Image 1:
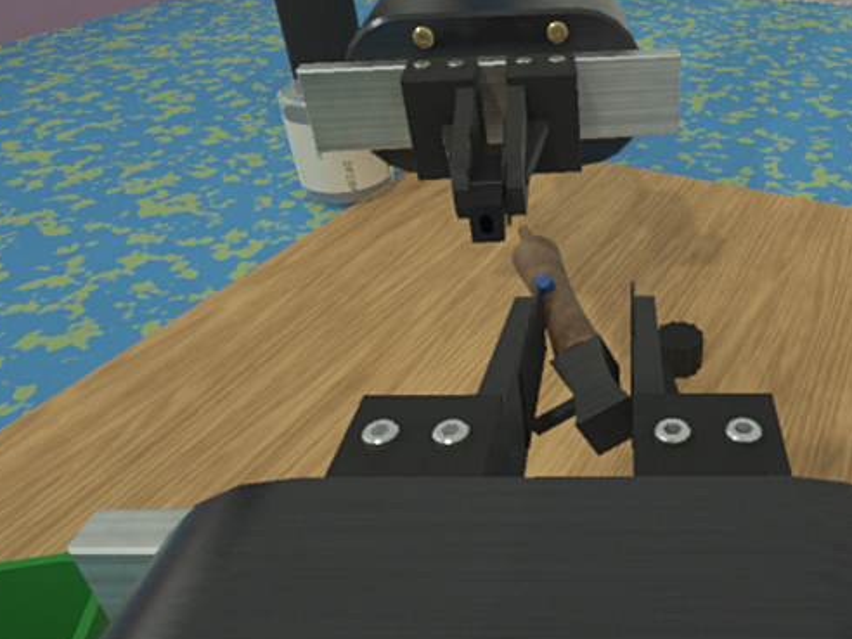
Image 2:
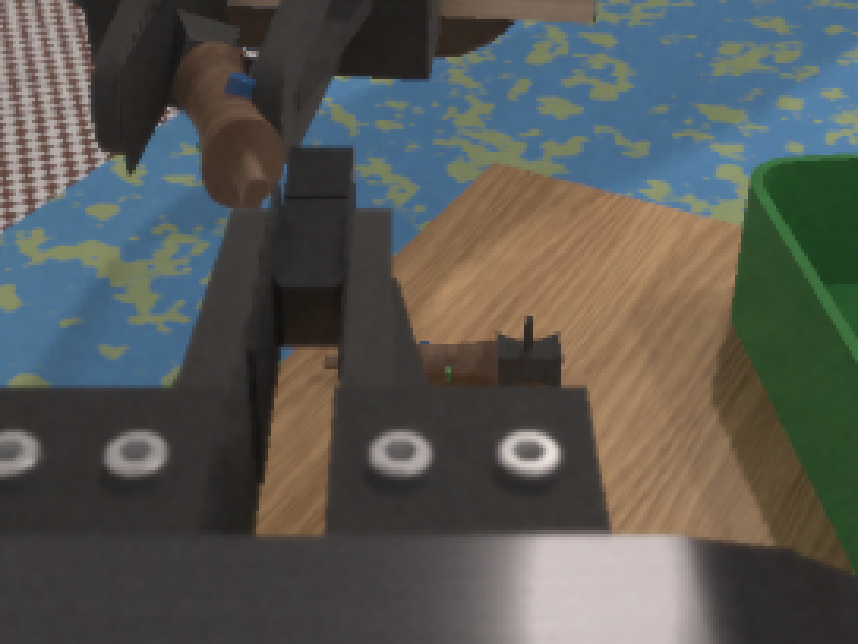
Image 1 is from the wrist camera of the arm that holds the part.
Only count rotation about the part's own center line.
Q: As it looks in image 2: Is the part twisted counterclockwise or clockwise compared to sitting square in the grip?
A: clockwise
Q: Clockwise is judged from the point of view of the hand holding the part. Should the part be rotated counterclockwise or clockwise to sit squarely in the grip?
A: clockwise
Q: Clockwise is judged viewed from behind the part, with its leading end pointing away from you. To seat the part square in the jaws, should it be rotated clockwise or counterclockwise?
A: clockwise
